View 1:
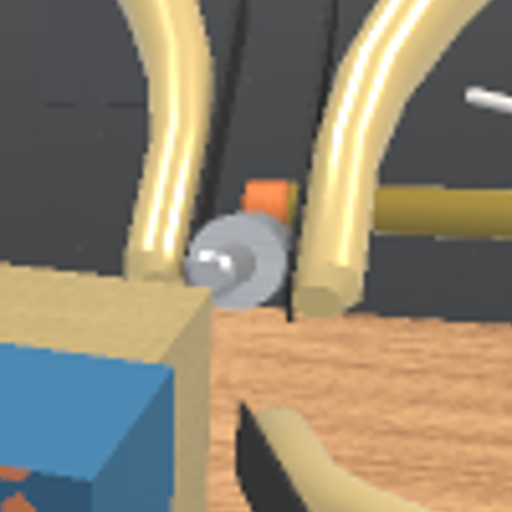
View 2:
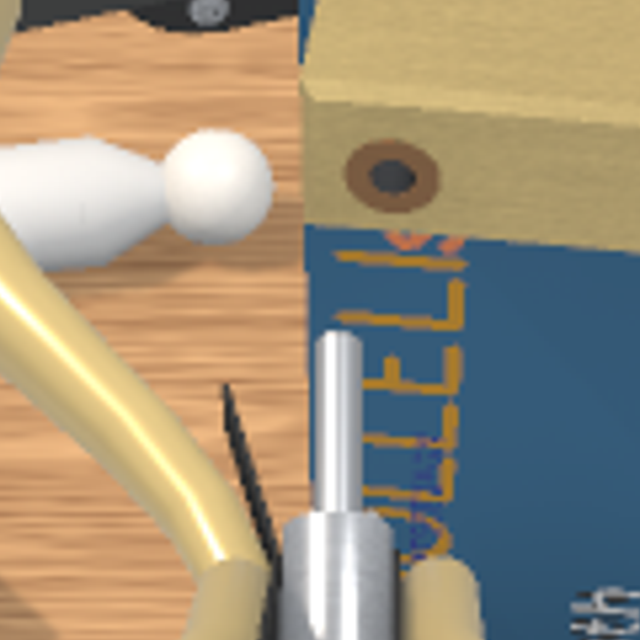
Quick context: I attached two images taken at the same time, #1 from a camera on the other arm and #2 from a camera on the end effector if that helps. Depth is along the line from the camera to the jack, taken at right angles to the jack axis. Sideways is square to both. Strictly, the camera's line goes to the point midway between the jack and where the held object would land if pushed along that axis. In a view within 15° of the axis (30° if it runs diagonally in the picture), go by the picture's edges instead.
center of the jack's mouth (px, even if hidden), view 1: (99, 373)
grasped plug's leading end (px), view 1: (209, 275)
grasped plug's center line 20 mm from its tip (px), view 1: (237, 261)
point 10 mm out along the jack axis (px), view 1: (140, 322)
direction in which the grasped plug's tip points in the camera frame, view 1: [-0.33, 0.11, -0.94]
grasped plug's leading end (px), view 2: (338, 337)
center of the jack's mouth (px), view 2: (392, 177)
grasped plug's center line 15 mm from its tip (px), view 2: (337, 498)
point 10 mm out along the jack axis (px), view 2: (380, 248)
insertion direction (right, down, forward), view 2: [0.14, -0.75, 0.64]
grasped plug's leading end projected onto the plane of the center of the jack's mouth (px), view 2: (367, 175)
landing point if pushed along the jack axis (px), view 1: (130, 379)
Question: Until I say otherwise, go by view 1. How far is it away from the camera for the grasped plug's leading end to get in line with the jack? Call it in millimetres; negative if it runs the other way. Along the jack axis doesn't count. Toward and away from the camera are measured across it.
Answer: 1.2
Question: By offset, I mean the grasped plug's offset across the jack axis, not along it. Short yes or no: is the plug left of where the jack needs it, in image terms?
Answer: No
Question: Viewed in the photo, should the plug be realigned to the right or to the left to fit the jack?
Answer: Left
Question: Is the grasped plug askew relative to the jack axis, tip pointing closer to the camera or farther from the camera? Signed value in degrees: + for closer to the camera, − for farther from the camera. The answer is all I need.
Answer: 18
